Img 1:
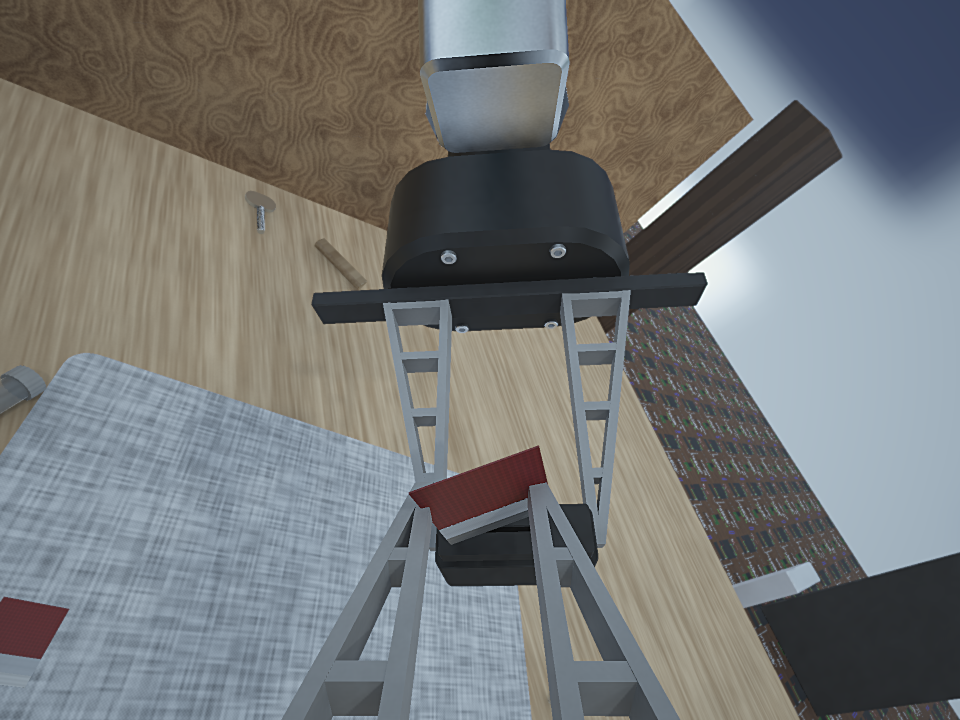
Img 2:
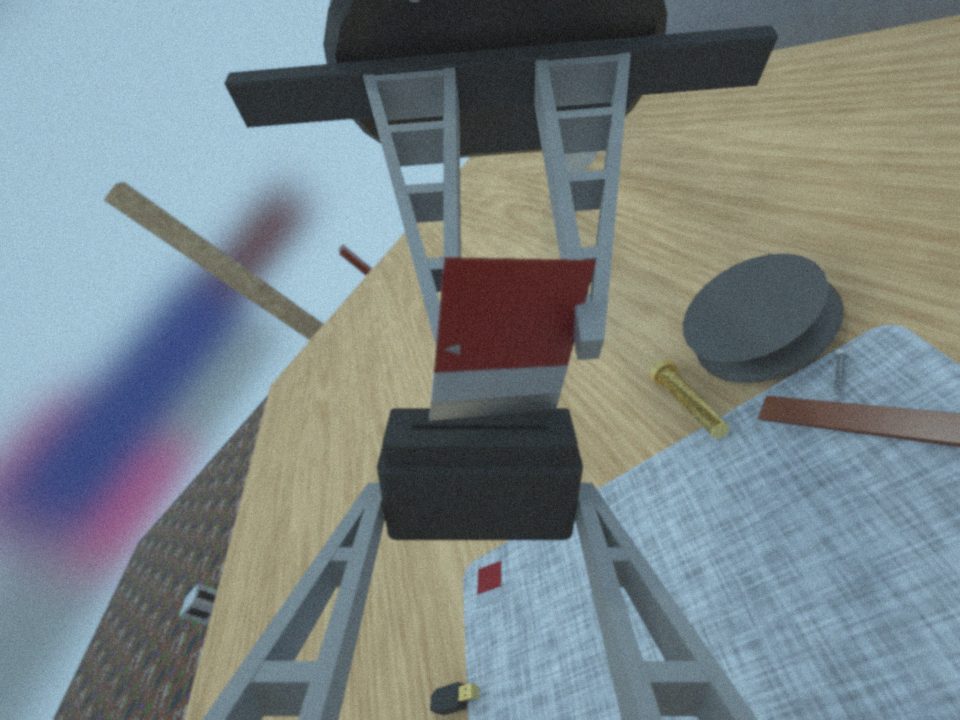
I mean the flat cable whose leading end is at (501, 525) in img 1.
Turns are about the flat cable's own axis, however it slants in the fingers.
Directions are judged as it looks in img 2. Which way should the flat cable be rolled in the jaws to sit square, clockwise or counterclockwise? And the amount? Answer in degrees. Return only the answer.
clockwise, 16°
